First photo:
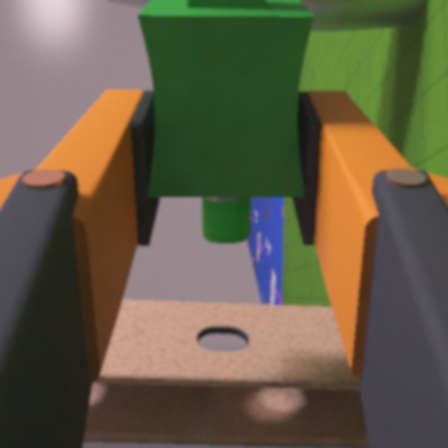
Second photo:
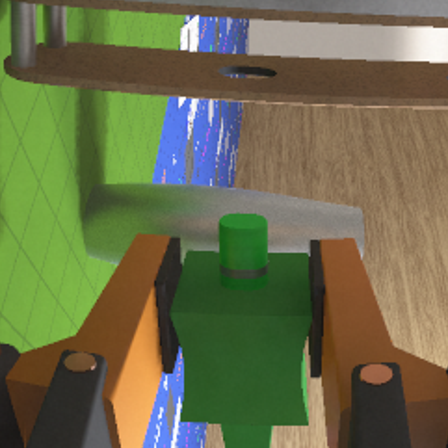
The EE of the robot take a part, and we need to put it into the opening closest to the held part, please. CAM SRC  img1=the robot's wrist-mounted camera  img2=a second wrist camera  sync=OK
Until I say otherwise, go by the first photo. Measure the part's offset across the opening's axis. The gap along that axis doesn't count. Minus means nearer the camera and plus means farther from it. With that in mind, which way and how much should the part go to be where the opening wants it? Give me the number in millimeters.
+4.4 mm
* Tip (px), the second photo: [243, 220]
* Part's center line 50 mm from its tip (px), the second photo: [246, 398]
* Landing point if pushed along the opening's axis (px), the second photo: [248, 88]
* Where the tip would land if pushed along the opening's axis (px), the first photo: [220, 350]
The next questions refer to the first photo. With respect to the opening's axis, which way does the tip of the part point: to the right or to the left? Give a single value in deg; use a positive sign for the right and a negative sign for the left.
3
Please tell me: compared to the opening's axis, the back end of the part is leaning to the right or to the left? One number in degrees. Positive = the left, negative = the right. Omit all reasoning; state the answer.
3
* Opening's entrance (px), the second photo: [247, 81]
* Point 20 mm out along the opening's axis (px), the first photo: [227, 261]
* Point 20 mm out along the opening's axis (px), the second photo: [243, 174]
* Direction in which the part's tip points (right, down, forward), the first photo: [-0.01, 0.93, 0.37]
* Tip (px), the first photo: [226, 235]
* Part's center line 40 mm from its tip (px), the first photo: [226, 40]
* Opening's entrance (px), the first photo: [222, 338]
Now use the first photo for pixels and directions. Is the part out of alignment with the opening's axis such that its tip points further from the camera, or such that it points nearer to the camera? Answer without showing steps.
Further
